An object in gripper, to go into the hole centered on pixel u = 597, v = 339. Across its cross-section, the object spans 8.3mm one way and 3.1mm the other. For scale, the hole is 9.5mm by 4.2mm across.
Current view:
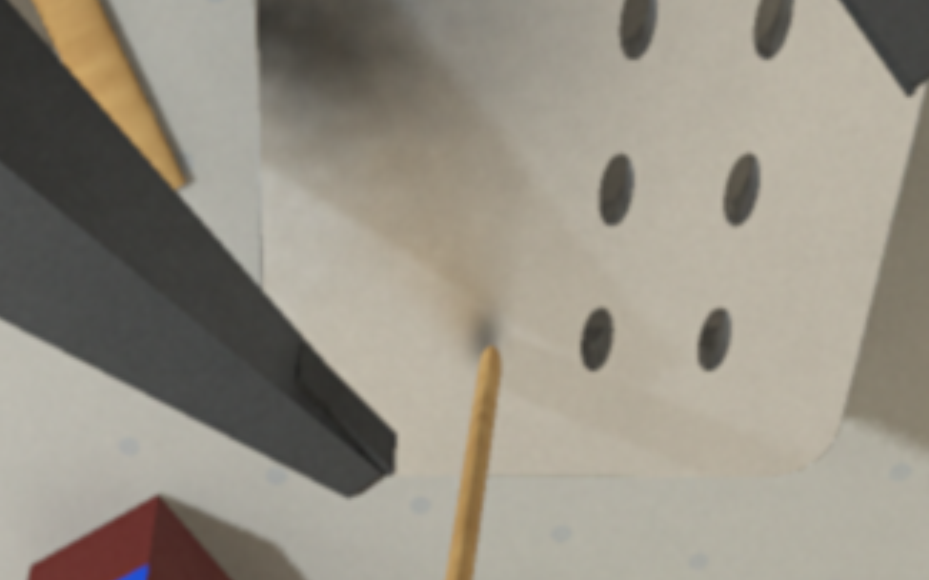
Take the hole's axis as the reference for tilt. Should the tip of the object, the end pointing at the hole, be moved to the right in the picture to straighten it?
No
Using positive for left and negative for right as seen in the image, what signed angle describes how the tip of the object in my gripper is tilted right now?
-8°
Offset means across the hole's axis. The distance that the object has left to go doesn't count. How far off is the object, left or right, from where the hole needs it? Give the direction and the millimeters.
14 mm left
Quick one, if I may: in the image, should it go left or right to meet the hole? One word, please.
right
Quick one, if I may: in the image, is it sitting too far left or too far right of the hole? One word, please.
left
